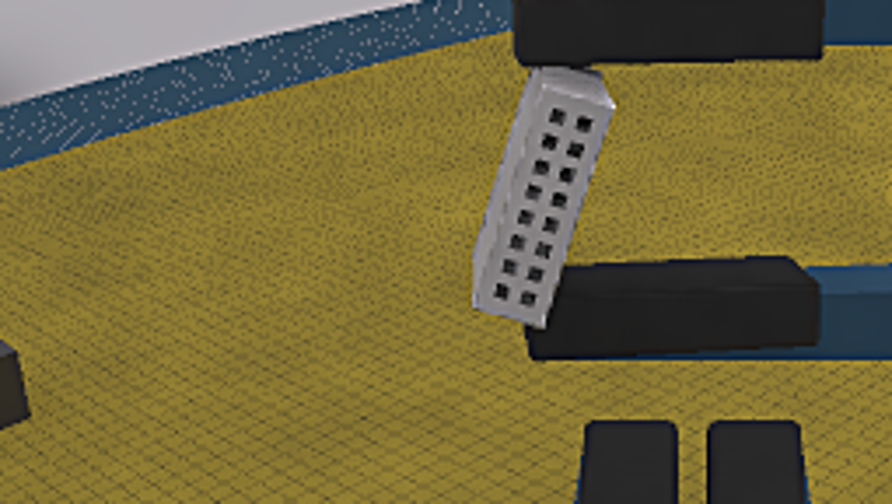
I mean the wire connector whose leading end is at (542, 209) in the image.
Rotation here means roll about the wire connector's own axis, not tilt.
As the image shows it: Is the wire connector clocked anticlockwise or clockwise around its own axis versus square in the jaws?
Clockwise

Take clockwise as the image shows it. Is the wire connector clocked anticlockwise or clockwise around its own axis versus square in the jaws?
Clockwise

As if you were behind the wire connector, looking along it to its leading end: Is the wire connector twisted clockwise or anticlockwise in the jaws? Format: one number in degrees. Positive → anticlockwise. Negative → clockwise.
19

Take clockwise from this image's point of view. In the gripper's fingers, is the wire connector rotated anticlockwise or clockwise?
Clockwise
